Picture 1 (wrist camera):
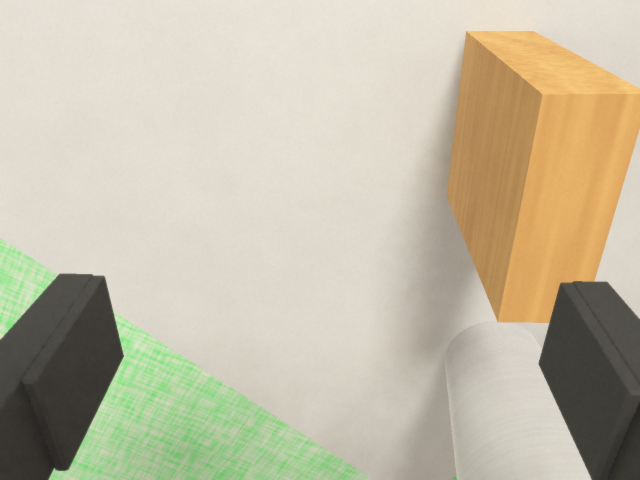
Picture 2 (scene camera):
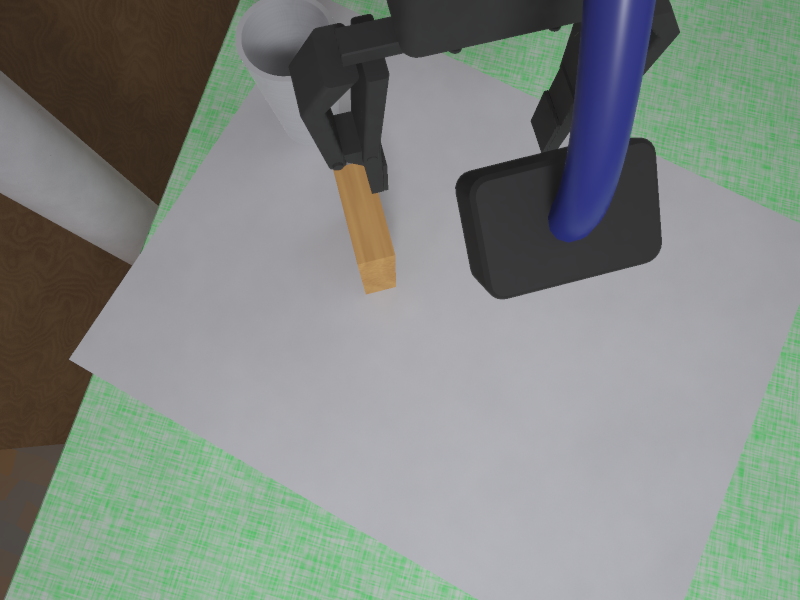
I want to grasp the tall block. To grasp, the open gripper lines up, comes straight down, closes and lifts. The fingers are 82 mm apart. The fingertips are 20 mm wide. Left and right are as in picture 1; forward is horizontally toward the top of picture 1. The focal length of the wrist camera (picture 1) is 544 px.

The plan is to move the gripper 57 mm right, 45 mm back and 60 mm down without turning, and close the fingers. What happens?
The fingers miss it, and close on air.
